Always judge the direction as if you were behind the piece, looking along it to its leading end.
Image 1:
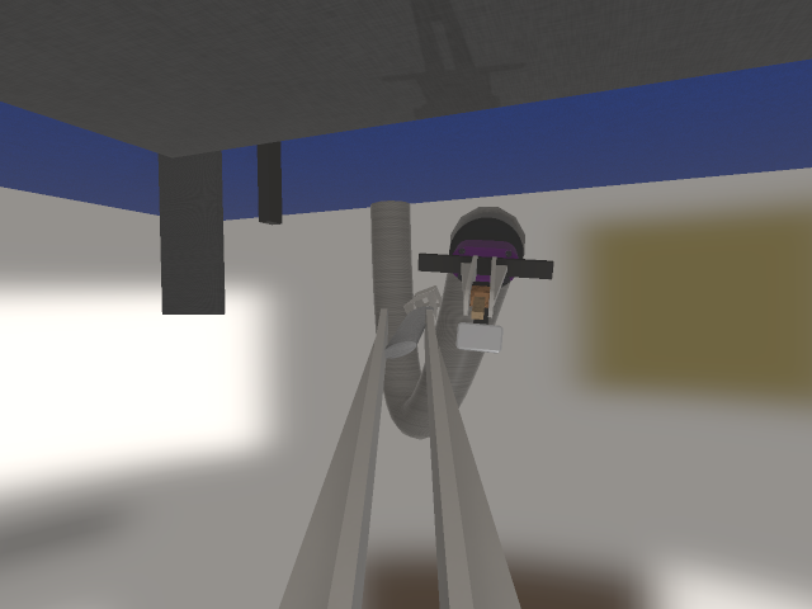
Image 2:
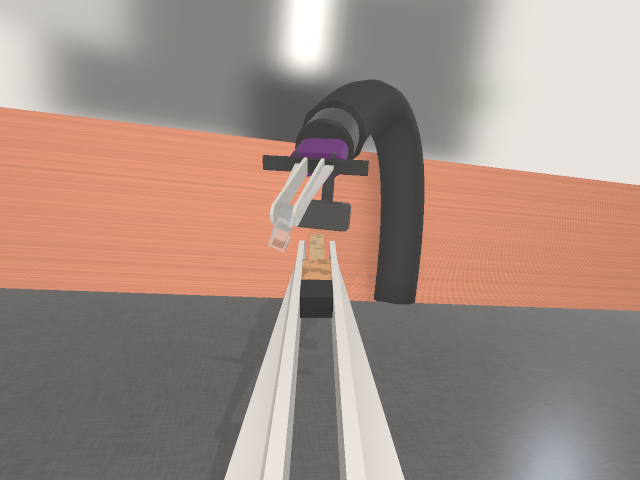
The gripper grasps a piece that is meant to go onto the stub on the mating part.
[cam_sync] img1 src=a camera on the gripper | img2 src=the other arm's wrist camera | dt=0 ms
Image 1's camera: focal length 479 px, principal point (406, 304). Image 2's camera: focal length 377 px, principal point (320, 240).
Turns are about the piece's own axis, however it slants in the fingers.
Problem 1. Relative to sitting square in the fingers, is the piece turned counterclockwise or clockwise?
counterclockwise
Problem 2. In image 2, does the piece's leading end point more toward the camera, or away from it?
toward
